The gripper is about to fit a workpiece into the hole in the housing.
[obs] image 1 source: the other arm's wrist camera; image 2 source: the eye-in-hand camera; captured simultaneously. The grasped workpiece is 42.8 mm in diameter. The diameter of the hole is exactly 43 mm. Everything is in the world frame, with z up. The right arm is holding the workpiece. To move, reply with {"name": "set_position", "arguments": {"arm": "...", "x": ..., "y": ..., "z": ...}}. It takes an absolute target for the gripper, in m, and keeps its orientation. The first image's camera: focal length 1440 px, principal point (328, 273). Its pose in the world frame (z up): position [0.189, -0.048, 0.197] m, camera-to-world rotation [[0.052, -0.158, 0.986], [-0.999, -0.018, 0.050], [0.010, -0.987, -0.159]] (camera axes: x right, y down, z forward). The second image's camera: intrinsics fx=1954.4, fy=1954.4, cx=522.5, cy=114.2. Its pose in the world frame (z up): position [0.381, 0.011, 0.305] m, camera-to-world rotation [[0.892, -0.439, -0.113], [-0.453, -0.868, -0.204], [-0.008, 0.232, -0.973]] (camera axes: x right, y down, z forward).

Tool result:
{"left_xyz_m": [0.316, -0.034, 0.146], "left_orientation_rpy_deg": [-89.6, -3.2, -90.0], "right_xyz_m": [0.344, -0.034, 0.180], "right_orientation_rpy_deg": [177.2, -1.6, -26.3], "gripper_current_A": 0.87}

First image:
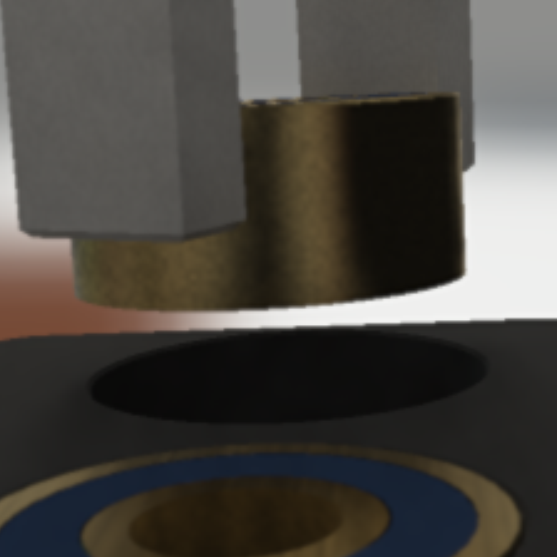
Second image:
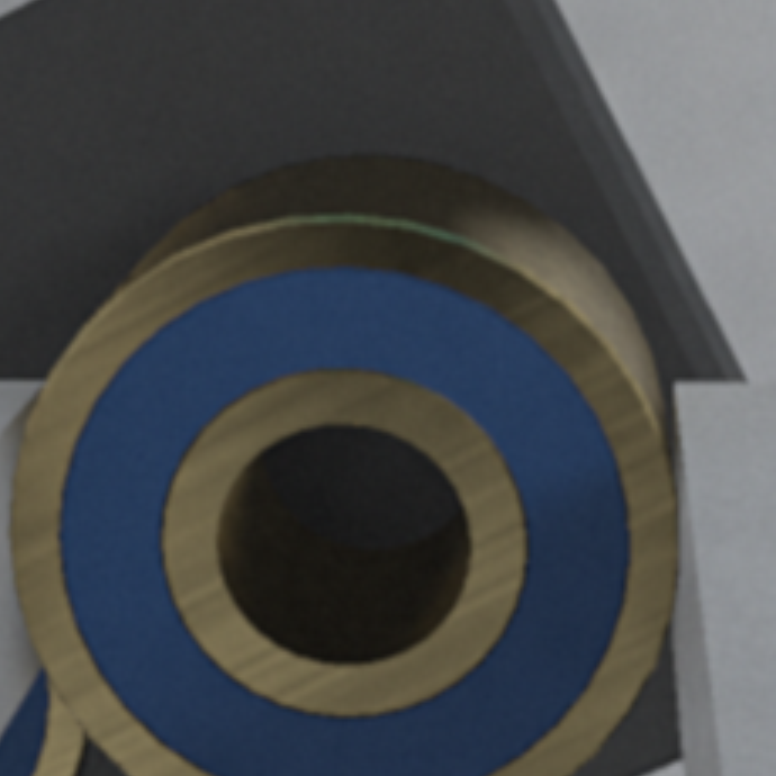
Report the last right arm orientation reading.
[177.2, -1.6, -26.3]
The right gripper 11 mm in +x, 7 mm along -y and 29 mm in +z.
{"name": "set_position", "arguments": {"arm": "right", "x": 0.355, "y": -0.041, "z": 0.209}}
